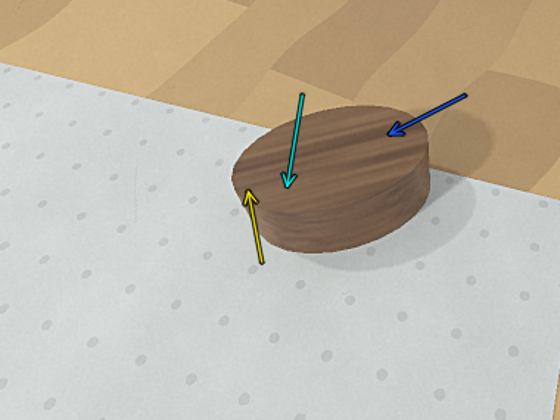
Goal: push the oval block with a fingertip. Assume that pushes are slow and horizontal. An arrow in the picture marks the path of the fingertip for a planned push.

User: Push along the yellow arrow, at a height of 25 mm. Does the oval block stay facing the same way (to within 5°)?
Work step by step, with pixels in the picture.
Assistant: The push goes from [261, 262] to [248, 191].
In the picture, it goes mostly up.
The center of mass is at [338, 178]. Projected to the push's height, it's at [335, 164].
The push's line passes left of the center of mass.
Pushing up, left of the center of mass, turns it clockwise.
Answer: No
